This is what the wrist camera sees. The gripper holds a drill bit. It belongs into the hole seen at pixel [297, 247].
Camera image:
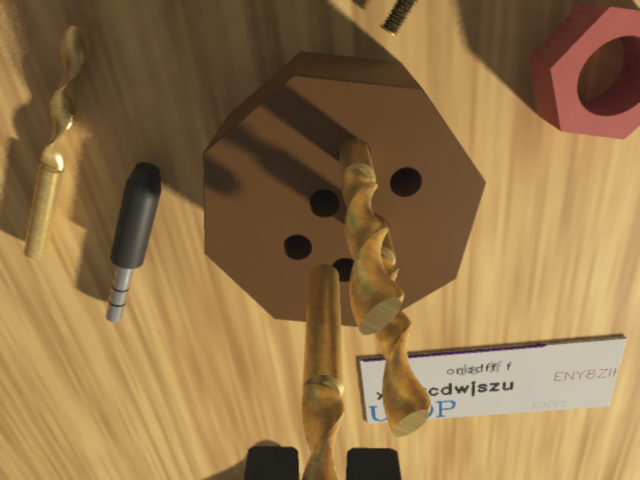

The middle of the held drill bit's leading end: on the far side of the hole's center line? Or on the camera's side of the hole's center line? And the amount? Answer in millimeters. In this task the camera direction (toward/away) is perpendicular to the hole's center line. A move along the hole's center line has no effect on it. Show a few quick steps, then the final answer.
Leading end at (323, 275), hole at (297, 247)
Gap along the axis ≈ 15.1 mm
Pushed straight in, it lands at (323, 245)
Its miss has a component of 3.6 px towards the camera
Scale that way ≈ 3.07 px/mm
Offset = 3.6 / 3.07 = 1.2 mm
Final answer: Camera's side, 1.2 mm
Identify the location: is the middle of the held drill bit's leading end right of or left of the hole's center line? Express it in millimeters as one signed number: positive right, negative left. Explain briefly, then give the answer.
Leading end at (323, 275), hole at (297, 247)
Gap along the axis ≈ 15.1 mm
Pushed straight in, it lands at (323, 245)
Its miss has a component of 26.2 px right
Scale that way ≈ 3.56 px/mm
Offset = 26.2 / 3.56 = 7.4 mm
Final answer: 7.4
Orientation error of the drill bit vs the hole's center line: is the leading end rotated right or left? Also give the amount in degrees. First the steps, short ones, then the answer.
Leading end at (323, 275)
50 mm back along its center line: (322, 448)
If it were straight, that would be at (322, 448)
The difference has a component of 0.0 px left
At about 6.19 px/mm, that's 0.0 / 6.19 = 0.0 mm
Its rear end leans asin(0.0 / 50) = 0° that way
Final answer: 0°
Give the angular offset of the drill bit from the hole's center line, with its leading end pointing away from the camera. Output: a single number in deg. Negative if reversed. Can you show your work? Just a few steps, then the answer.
If it were straight, the drill bit would be seen about 34° from end-on
It's seen about 34° from end-on
Its rear end leans 34 - 34 = 0°
Final answer: 0
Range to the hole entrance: 13.3 cm
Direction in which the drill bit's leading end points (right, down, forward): [0.03, -0.50, 0.86]
